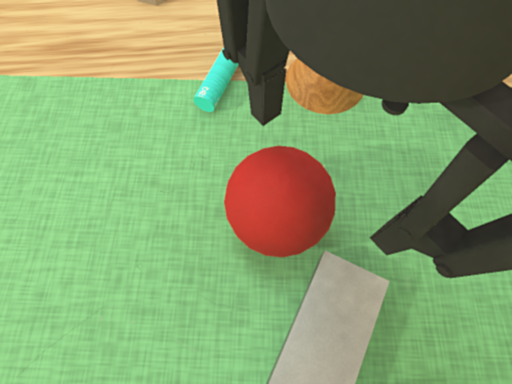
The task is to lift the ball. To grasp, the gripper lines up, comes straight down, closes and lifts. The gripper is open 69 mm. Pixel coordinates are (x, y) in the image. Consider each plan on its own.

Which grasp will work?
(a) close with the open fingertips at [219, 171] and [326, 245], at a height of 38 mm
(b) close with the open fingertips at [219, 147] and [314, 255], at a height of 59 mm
(a)

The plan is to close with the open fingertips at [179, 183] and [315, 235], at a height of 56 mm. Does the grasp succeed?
No.

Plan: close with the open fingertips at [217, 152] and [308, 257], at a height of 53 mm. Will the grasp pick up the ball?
No

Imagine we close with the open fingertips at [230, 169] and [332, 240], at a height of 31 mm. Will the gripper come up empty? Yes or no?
No

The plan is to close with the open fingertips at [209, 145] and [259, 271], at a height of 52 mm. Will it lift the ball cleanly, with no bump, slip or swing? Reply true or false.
false

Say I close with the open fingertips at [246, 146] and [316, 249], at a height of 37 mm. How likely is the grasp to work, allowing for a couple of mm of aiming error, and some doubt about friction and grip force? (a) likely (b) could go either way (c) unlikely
a
